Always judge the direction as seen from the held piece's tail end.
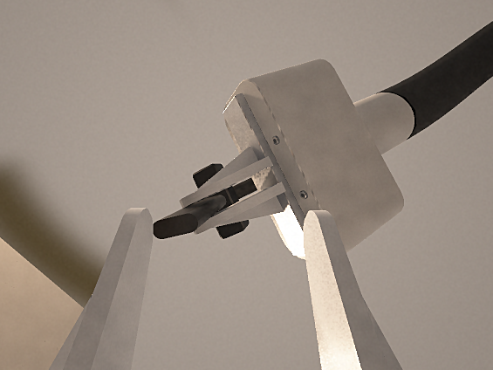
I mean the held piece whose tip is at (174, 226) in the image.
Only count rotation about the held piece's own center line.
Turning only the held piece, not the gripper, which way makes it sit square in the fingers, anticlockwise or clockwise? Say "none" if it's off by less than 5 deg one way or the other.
Clockwise

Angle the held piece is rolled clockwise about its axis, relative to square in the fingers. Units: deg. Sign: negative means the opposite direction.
-12
